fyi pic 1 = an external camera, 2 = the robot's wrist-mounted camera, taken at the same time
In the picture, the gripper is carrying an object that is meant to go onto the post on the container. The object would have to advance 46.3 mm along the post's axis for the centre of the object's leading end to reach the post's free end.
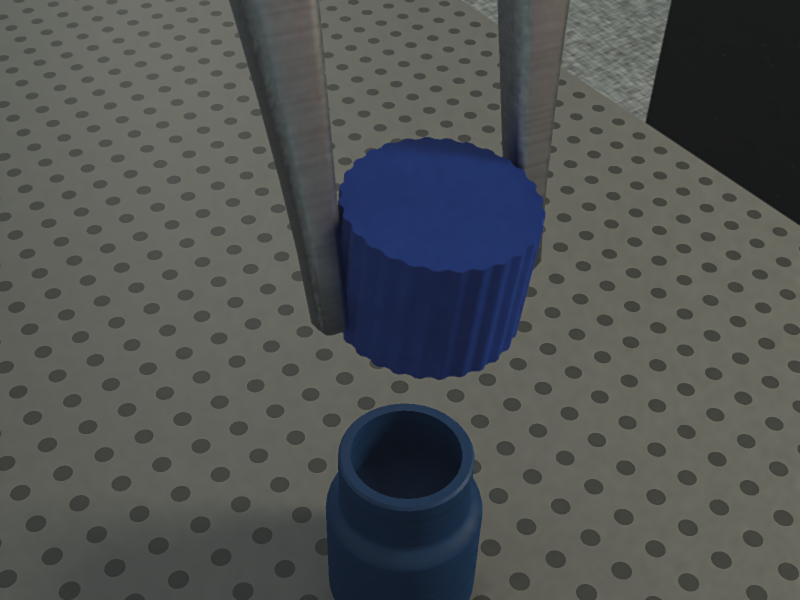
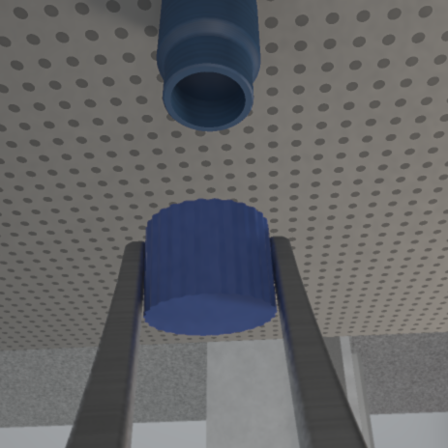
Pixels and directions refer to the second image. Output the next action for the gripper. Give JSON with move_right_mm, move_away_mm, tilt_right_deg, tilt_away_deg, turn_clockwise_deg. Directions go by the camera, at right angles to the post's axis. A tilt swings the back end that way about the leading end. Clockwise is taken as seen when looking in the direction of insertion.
{"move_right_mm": -0.3, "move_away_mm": -4.3, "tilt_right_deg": -2, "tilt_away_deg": -4, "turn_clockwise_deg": 0}
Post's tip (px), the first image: x=406, y=453
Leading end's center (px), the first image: x=425, y=307
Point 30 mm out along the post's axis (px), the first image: x=410, y=355
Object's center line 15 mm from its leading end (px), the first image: x=435, y=247
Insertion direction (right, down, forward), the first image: [-0.02, 0.74, 0.68]
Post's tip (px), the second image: x=208, y=101
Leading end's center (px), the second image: x=207, y=229
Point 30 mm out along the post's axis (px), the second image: x=207, y=174
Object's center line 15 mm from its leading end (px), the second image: x=209, y=279
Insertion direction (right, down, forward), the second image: [-0.02, -0.85, 0.53]
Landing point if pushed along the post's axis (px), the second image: x=209, y=111
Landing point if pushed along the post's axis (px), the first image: x=417, y=466
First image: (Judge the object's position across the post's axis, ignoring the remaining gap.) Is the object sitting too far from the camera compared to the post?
No
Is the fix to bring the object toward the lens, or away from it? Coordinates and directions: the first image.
Away from the lens, 3.6 mm.
